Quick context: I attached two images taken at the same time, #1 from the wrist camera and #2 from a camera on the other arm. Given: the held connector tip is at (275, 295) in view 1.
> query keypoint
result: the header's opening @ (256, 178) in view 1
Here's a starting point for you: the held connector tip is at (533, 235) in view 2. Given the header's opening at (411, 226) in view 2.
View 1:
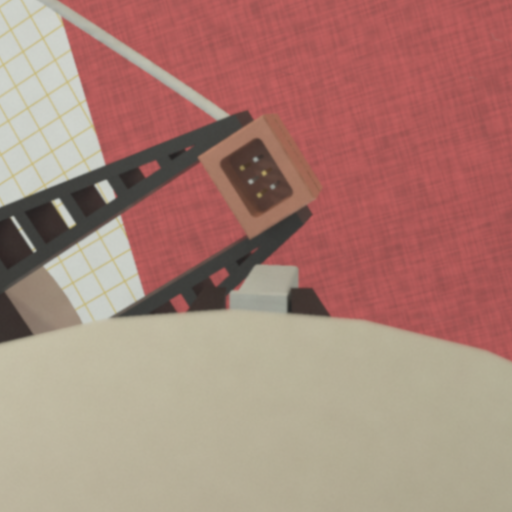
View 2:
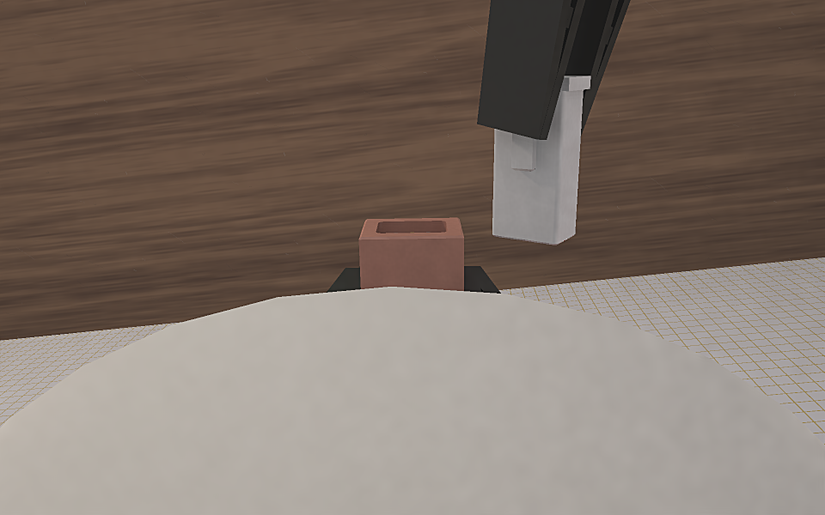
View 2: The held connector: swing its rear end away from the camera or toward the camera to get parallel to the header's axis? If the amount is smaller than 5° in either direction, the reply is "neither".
neither

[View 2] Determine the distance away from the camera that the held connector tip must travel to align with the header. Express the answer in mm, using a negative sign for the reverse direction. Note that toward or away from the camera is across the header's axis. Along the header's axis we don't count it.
7

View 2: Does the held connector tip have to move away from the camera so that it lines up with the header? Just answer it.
Yes

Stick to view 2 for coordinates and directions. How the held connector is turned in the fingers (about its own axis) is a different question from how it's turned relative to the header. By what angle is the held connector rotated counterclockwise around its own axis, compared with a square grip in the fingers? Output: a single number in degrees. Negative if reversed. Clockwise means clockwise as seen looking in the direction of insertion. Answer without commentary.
-0.6

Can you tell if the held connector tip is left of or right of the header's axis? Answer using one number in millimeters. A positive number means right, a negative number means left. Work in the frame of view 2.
21

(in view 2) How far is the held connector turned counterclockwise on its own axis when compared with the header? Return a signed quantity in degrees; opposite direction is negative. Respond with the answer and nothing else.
-33.3
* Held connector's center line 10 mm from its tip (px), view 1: (269, 309)
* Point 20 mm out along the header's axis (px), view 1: (239, 189)
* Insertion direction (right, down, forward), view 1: [0.12, -0.19, 0.97]
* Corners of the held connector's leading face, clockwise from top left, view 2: (490, 236), (512, 226), (576, 235), (556, 246)
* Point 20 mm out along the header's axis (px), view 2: (409, 115)
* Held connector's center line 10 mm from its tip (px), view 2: (535, 177)
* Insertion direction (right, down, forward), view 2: [0.02, 0.96, 0.27]
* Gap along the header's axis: 0 mm
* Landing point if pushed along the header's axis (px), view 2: (533, 236)
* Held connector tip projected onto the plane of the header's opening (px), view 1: (275, 295)

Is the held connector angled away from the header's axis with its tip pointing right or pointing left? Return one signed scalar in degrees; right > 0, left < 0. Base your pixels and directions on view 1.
-0.3

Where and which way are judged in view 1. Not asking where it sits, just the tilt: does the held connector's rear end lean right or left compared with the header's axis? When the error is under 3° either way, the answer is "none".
none
